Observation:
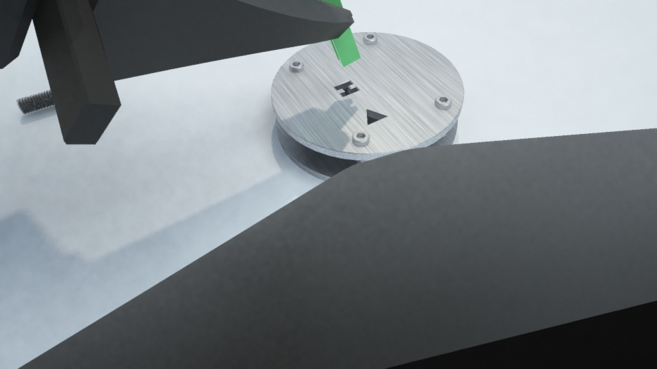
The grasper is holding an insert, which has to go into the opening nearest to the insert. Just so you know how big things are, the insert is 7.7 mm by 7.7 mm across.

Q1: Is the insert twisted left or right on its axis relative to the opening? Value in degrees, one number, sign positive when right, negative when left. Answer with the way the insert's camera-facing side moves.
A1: -8

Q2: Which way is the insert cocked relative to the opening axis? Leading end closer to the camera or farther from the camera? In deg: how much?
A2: 6° farther

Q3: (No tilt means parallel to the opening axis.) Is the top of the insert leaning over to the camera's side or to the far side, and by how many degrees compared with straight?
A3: To the camera's side, 6 degrees.

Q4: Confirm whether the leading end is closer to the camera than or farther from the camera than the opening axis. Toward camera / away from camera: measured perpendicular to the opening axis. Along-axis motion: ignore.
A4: Closer

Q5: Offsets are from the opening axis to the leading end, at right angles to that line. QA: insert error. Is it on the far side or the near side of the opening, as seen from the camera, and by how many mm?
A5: Near side, 3 mm

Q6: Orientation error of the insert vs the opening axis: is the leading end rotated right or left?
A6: Right

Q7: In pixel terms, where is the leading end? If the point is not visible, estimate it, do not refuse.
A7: (348, 57)

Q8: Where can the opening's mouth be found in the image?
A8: (346, 88)

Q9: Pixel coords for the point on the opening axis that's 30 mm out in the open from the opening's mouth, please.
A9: (345, 25)

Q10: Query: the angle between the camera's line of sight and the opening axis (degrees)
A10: 52

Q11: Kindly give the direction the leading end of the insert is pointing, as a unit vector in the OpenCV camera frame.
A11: [0.32, 0.52, 0.79]

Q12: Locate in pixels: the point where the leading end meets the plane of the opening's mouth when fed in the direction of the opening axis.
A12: (349, 92)

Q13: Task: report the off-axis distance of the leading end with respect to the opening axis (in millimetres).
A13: 3
